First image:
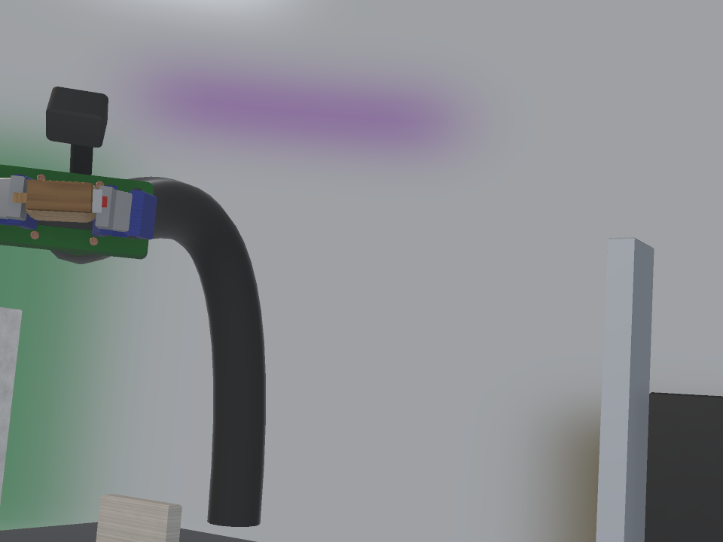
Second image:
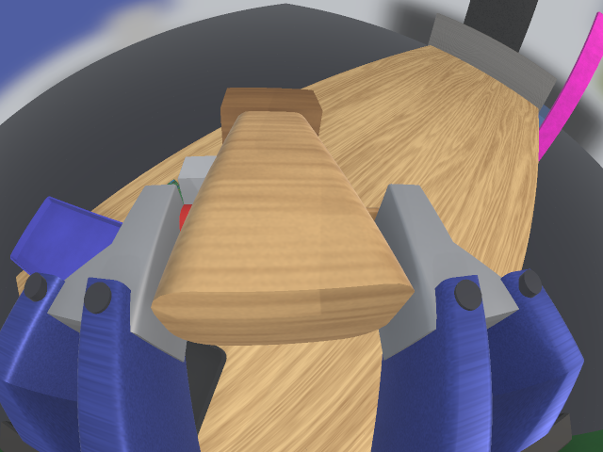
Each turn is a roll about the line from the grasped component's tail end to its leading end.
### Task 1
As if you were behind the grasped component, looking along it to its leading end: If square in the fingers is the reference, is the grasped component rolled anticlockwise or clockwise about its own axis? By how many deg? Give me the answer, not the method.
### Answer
clockwise, 4 degrees
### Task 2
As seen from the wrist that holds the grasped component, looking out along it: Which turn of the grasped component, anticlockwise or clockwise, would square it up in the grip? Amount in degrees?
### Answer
anticlockwise, 4 degrees
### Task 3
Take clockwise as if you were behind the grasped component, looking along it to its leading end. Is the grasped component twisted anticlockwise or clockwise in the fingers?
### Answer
clockwise
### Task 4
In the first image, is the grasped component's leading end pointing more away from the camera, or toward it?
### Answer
toward
